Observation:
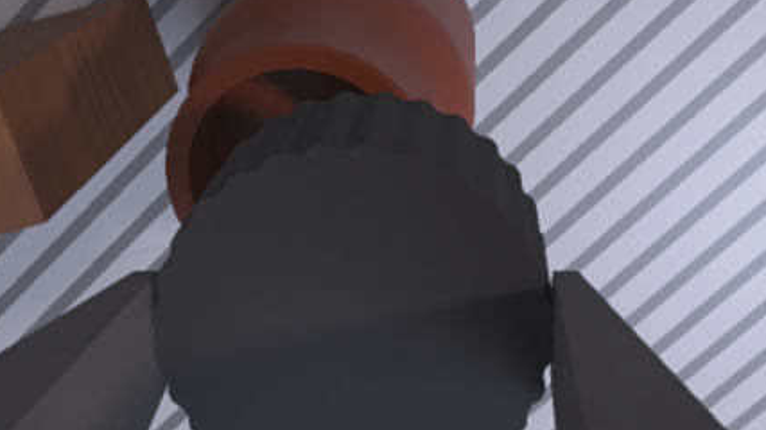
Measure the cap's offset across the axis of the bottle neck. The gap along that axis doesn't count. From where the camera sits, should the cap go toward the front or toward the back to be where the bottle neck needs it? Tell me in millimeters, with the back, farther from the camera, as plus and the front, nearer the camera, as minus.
-1 mm
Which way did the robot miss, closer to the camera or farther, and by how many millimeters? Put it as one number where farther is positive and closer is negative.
+1 mm
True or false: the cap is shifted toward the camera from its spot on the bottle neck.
False
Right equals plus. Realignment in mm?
-13 mm
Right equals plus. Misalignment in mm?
13 mm
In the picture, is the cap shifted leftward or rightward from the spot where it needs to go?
It's shifted rightward.
